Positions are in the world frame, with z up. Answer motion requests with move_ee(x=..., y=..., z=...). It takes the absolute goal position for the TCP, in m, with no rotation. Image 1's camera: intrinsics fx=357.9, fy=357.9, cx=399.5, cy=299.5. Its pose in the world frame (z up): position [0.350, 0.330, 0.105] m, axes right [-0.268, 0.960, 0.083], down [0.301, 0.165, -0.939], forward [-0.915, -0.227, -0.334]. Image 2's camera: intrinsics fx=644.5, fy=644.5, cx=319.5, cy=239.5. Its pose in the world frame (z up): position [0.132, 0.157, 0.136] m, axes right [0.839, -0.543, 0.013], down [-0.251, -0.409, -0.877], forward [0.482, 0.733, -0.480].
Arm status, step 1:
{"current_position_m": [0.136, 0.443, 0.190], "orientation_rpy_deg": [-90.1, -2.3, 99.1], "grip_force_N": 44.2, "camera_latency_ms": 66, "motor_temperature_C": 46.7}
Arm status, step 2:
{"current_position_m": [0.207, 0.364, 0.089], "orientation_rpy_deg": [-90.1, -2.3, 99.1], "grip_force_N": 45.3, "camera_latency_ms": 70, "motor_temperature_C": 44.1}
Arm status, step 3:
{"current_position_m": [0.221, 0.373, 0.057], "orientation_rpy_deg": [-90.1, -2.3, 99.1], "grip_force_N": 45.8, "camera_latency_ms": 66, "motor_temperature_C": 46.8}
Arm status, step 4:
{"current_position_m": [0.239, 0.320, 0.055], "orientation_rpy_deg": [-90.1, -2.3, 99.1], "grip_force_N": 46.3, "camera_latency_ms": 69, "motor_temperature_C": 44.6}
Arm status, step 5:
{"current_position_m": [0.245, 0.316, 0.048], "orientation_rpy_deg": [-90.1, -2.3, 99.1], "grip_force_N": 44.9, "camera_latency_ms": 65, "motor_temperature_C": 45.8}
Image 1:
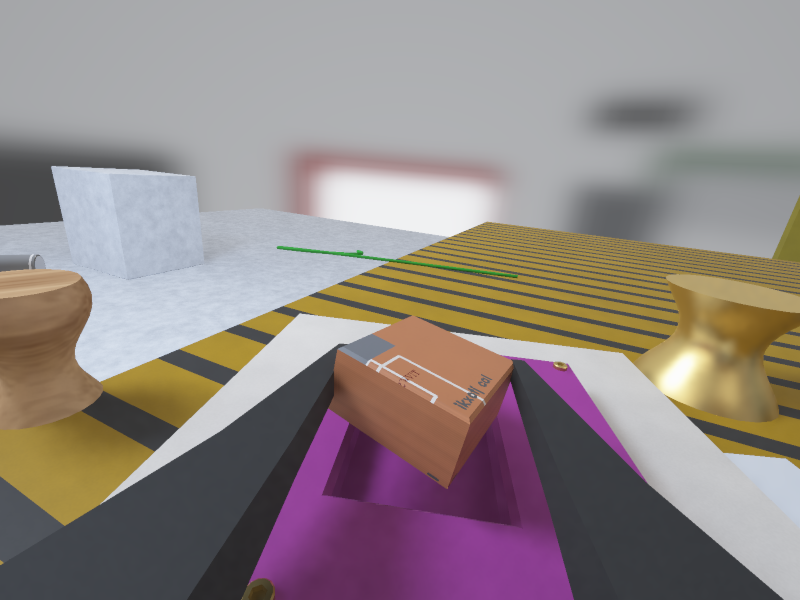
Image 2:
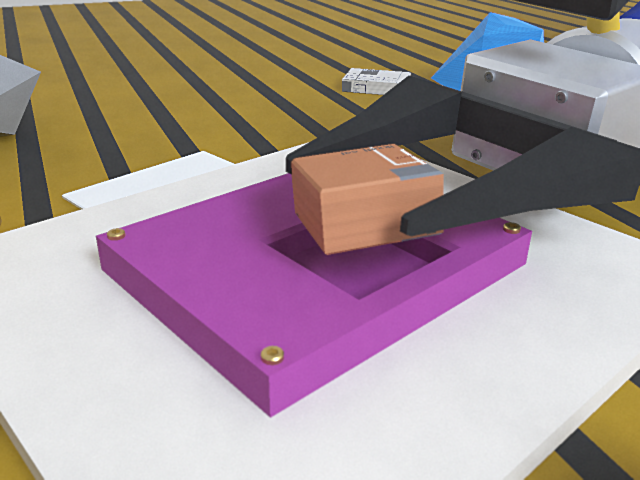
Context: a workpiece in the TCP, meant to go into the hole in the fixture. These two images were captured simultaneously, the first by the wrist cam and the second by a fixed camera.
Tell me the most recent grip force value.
44.9 N
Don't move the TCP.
move_ee(x=0.245, y=0.316, z=0.048)
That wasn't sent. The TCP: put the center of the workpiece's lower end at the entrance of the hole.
move_ee(x=0.246, y=0.320, z=0.039)
